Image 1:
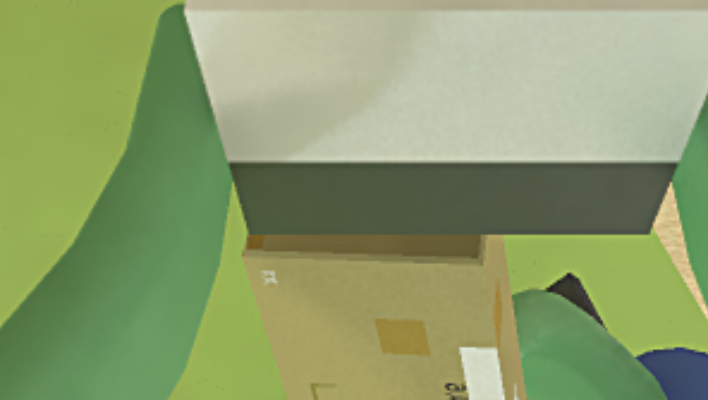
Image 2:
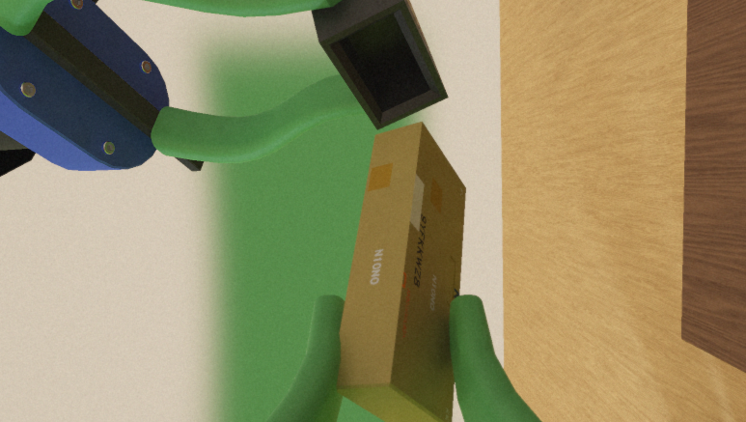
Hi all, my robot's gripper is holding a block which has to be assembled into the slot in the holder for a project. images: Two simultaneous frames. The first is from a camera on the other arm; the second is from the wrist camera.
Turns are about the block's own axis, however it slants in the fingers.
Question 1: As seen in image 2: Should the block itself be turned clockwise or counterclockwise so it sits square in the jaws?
clockwise
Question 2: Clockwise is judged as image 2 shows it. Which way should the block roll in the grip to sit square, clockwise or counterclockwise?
clockwise
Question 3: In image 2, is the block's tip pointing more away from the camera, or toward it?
away
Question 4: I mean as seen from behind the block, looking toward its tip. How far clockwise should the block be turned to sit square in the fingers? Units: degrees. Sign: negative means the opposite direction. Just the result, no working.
+29
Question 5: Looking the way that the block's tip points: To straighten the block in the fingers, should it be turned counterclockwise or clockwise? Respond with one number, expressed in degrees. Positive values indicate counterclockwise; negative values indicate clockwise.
-29
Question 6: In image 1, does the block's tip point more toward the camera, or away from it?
toward
